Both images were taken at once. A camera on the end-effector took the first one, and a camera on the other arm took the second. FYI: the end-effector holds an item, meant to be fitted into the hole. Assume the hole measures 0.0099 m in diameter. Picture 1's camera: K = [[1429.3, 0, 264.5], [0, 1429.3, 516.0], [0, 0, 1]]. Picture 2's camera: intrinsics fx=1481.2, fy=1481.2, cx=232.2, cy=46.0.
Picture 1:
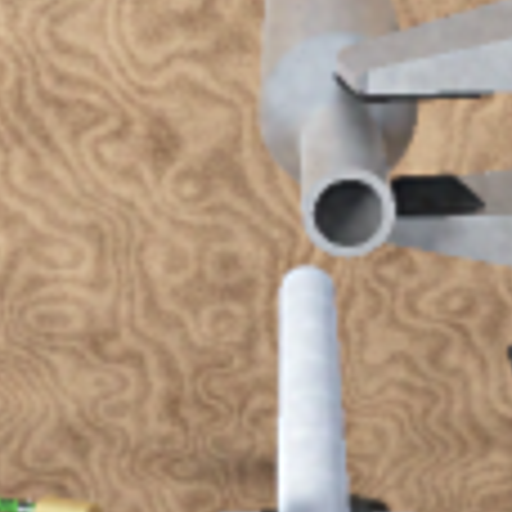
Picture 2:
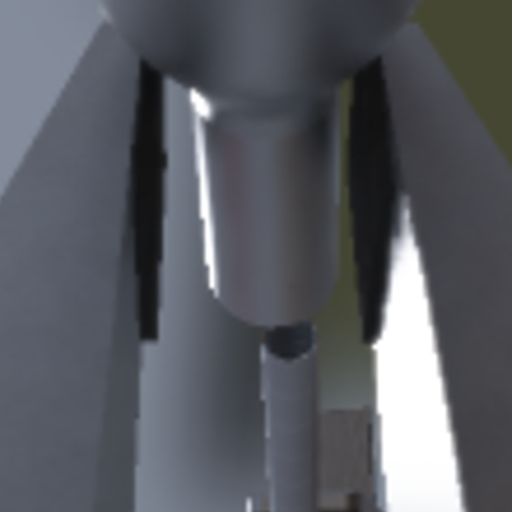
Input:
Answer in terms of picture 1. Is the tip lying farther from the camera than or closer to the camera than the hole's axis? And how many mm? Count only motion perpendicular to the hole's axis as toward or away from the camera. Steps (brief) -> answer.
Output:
Picture 1: tip at (307, 291), hole at (348, 213)
Picture 2: tip at (289, 337), hole at (273, 270)
Let g be the gap along the axis, d the offset away from picture 1's camera, and s the offset to the right in picture 1
s ≈ -6.0 mm
In picture 1 it looks 9.0 mm out along the axis: 0.34 g + 0.94 d + 0.04 s = 9.0
In picture 2 it looks 7.7 mm out along the axis: 0.52 g + 0.09 d + 0.85 s = 7.7
Solving: g = 24.4 mm, d = 1.0 mm
Answer: farther, 1.0 mm

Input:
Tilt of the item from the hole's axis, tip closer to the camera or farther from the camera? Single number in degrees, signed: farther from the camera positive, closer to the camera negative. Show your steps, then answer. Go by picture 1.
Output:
If it were straight, the item would be seen about 23° from end-on
It's seen about 23° from end-on
Its tail end leans 23 - 23 = 0°
Answer: 0
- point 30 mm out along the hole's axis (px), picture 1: (357, 299)
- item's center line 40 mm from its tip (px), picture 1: (312, 447)
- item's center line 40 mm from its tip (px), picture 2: (293, 480)
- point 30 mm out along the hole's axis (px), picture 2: (279, 405)
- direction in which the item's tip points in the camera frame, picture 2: [-0.04, -0.64, -0.77]
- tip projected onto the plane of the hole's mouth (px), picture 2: (285, 221)
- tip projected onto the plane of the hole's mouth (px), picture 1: (305, 222)

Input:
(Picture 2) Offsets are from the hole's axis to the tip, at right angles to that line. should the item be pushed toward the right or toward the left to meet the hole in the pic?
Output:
toward the left

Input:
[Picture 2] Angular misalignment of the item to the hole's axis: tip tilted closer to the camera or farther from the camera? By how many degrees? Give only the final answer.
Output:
0 degrees

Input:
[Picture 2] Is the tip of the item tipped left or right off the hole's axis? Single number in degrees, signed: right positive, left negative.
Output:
0
